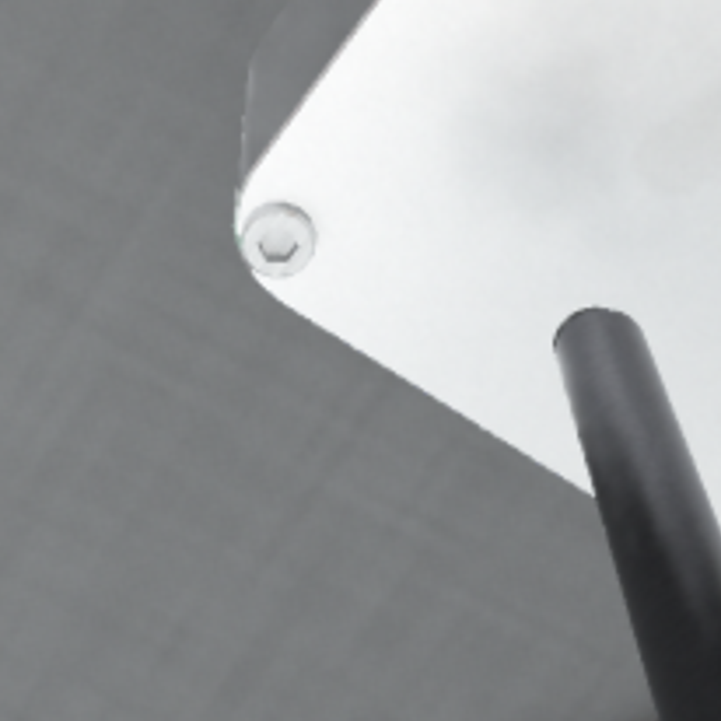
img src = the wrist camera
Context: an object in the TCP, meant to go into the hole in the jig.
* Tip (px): [601, 350]
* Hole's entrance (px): [593, 343]
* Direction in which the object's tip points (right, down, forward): [-0.02, -0.31, 0.95]
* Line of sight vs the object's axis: 29°
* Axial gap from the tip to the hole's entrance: 20.7 mm
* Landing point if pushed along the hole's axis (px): [564, 242]
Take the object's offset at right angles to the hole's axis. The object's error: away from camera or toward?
Toward the camera.
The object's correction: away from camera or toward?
Away from the camera.
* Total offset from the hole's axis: 10.5 mm
